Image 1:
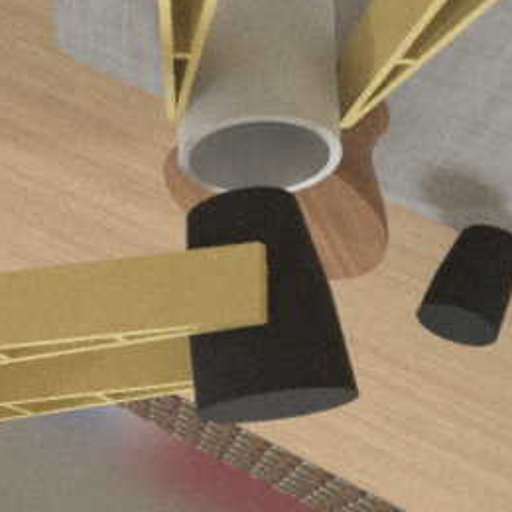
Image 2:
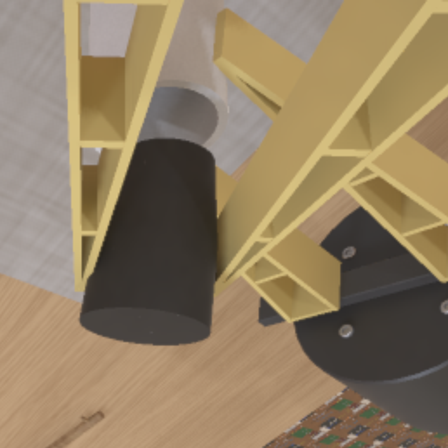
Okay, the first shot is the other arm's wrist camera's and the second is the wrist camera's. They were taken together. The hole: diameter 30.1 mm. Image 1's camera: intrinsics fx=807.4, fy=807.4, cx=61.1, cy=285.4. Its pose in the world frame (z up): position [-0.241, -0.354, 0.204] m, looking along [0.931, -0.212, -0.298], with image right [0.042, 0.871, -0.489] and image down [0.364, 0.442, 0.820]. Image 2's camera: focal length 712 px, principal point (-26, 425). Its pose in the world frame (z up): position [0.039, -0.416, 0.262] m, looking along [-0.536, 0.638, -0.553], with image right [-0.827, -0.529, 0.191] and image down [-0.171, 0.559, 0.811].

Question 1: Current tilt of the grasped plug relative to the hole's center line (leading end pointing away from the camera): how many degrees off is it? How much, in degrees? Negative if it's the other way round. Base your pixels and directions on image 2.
-5.2
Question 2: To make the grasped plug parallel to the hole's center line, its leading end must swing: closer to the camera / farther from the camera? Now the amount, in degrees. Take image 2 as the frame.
farther, 5.2°
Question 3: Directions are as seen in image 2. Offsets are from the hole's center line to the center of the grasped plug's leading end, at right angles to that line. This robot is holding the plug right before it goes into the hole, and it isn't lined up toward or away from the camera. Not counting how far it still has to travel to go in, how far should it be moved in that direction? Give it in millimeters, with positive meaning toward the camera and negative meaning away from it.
-3.0 mm
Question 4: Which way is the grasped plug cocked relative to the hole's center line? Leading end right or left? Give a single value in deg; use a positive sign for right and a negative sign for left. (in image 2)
+7.9
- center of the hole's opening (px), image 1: (257, 159)
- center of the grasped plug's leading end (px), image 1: (240, 211)
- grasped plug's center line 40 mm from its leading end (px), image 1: (274, 395)
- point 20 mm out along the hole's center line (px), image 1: (258, 242)
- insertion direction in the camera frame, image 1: [0.08, -0.93, 0.36]
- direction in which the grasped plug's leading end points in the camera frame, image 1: [-0.09, -0.93, 0.34]
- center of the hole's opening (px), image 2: (156, 127)
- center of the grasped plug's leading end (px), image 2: (165, 163)
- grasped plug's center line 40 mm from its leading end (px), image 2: (144, 318)
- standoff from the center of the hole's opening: 12.6 mm
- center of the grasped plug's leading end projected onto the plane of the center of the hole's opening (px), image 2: (165, 119)
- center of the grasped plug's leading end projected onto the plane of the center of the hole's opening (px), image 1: (240, 160)
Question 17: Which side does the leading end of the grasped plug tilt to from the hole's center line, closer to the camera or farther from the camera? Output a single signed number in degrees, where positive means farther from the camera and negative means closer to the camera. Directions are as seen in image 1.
-2.9
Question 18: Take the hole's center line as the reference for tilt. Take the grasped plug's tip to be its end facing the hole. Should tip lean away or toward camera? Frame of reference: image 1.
away
